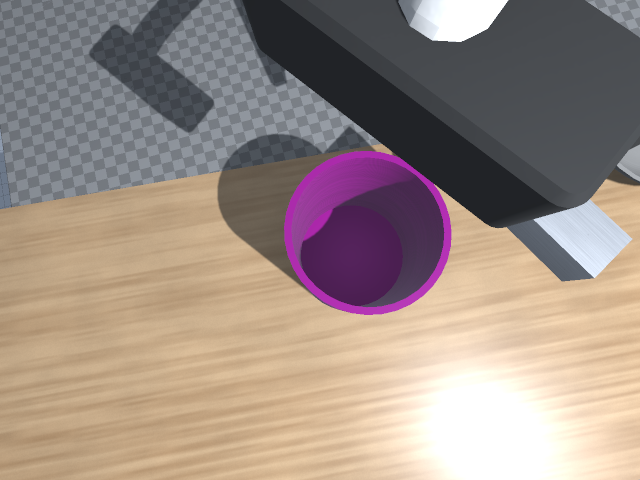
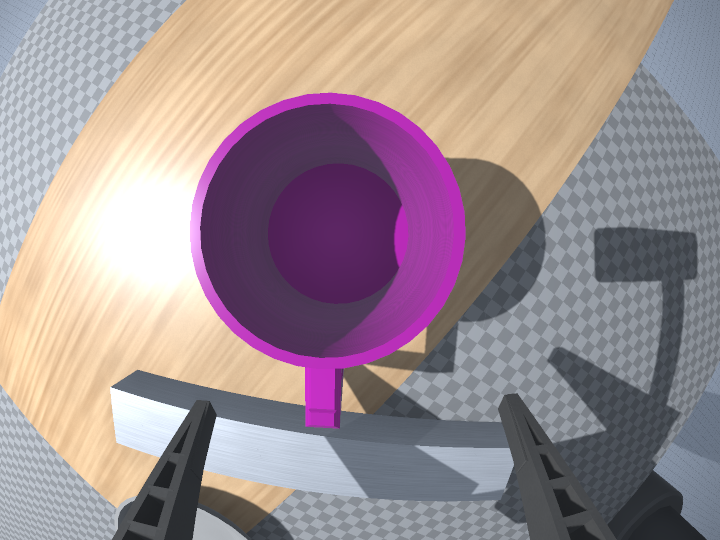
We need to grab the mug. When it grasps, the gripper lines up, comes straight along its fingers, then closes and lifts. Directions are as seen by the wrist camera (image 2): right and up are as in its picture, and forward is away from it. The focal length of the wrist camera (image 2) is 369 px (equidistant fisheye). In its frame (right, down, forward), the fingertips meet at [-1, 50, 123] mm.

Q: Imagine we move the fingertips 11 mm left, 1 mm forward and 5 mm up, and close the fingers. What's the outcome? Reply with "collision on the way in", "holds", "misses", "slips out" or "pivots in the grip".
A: holds

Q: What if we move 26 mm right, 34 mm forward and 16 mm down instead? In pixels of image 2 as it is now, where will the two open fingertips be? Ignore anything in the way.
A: [297, 417] and [521, 404]

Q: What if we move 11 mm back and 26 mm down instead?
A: [211, 483] and [503, 477]

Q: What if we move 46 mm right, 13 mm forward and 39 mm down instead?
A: [341, 486] and [570, 458]

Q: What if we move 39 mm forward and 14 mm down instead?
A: [246, 405] and [469, 401]

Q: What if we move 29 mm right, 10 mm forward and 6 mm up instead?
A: [293, 389] and [555, 373]

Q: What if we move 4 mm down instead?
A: [215, 417] and [499, 411]
